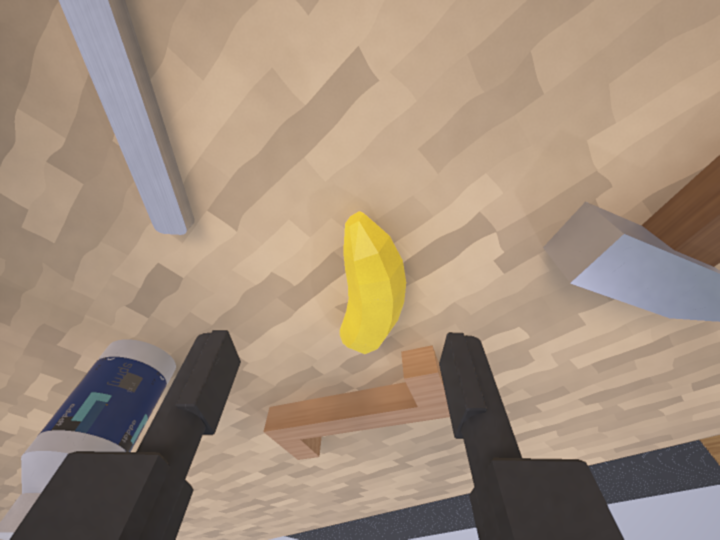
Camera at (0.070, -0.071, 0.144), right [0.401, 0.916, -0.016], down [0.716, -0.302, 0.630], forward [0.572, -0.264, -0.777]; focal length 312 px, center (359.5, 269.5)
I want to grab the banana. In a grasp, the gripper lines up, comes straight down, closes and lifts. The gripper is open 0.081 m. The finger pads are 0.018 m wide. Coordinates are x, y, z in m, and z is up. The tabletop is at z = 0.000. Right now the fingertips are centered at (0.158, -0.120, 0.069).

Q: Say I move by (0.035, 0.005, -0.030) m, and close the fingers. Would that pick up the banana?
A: No.

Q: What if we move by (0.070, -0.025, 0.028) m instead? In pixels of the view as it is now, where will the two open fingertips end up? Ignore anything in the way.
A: (266, 492) and (438, 495)

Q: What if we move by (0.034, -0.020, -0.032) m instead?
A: (263, 342) and (410, 344)

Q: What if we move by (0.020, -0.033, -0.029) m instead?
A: (227, 337) and (379, 339)

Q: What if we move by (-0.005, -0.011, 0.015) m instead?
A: (187, 380) and (415, 383)

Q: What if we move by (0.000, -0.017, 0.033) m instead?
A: (159, 441) and (408, 445)

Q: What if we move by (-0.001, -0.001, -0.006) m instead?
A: (236, 333) and (436, 335)

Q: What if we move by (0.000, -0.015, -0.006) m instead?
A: (210, 343) and (403, 345)
